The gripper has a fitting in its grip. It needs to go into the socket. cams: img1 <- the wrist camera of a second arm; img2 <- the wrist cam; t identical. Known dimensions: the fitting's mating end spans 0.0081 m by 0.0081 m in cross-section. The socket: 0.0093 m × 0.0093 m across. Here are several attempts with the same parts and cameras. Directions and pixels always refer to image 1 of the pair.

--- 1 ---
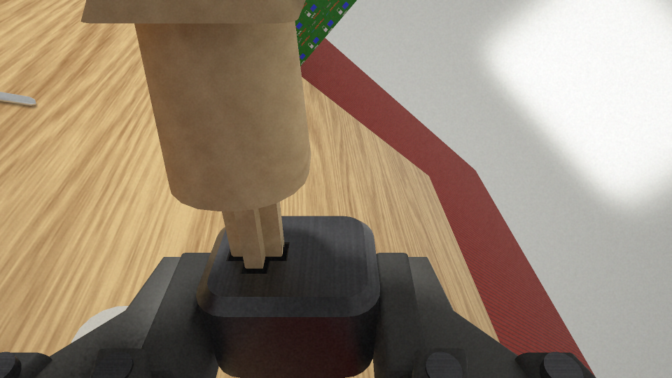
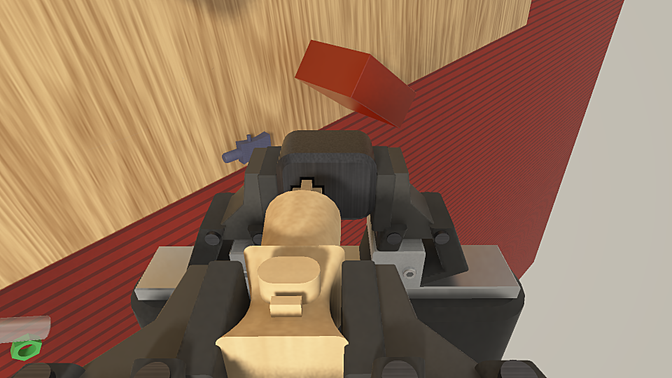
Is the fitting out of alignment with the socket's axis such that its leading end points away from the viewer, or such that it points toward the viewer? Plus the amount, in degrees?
0°

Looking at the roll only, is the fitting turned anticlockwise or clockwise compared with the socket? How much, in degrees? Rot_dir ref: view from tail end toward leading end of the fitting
0°

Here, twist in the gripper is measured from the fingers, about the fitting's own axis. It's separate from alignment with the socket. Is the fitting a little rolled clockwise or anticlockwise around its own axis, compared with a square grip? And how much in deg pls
0°

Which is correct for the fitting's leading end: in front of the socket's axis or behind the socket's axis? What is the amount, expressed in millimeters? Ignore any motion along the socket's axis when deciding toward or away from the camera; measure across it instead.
0.0 mm

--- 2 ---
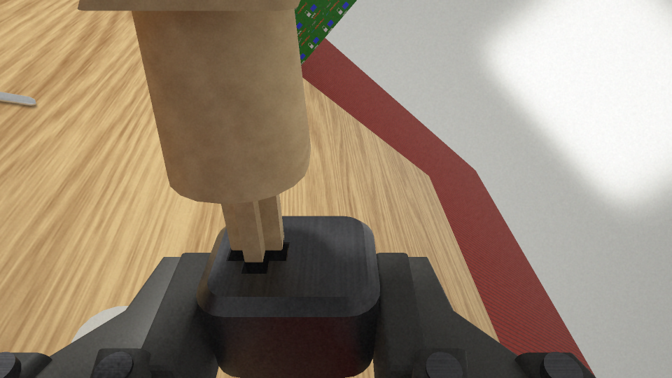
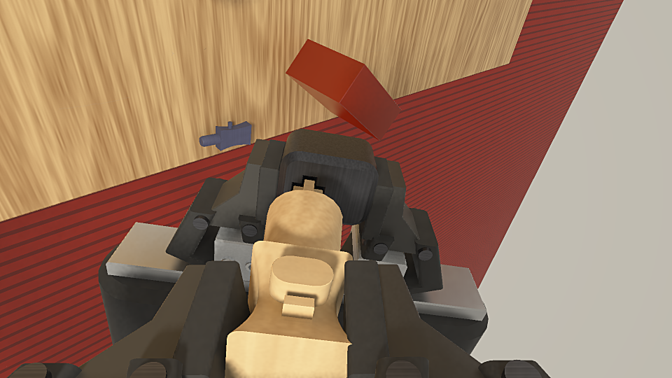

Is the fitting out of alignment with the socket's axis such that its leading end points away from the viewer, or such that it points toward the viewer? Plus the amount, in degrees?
0°

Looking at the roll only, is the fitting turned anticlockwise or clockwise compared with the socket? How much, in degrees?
0°

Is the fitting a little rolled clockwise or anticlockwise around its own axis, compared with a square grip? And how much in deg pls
10° clockwise

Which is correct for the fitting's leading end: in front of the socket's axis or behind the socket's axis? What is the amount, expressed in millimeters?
0.3 mm behind
